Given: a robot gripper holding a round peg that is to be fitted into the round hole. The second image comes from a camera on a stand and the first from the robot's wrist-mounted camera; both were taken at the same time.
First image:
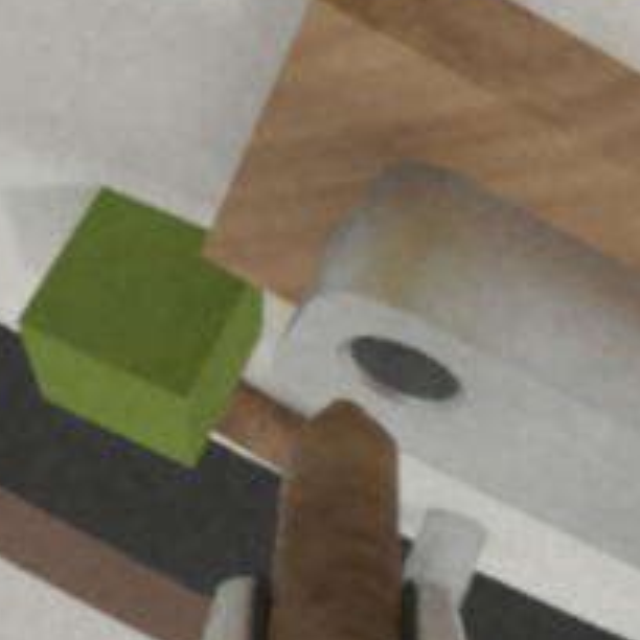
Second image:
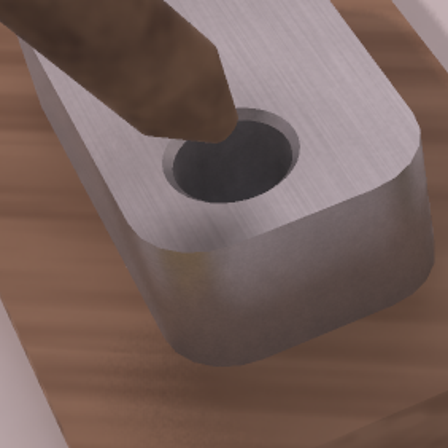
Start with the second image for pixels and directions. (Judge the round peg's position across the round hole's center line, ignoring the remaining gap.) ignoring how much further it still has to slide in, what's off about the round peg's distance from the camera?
it's too close
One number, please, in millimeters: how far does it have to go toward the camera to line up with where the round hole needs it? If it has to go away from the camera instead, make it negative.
-5.3 mm
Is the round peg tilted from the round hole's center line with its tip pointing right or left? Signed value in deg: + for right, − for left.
32
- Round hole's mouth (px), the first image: [401, 375]
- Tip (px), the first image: [343, 412]
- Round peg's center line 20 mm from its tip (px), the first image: [339, 520]
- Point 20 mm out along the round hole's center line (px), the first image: [343, 503]
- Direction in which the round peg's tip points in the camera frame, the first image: [0.02, -0.46, 0.89]
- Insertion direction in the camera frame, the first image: [0.39, -0.73, 0.56]
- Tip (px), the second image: [223, 127]
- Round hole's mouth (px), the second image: [231, 154]
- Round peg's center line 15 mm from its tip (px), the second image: [139, 57]
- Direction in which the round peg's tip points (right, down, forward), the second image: [0.60, 0.44, 0.66]
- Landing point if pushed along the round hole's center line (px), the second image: [236, 180]
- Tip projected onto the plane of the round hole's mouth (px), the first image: [370, 355]
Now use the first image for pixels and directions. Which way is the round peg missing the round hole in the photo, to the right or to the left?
It's missing it to the left.
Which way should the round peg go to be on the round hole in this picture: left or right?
right
